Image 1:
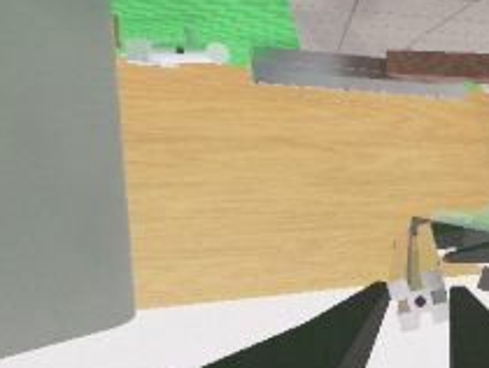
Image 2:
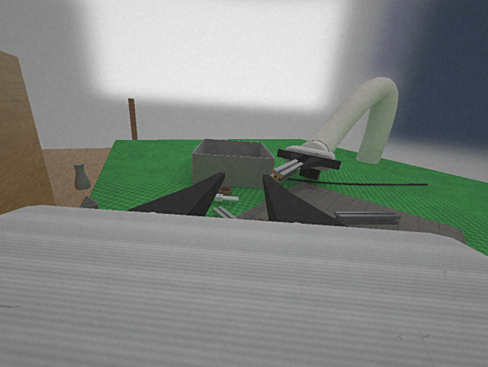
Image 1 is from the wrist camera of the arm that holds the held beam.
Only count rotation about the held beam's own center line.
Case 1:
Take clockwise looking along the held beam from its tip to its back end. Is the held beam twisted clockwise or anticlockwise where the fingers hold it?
clockwise
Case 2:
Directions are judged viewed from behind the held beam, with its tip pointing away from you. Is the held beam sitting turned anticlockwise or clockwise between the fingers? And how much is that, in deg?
anticlockwise, 18°
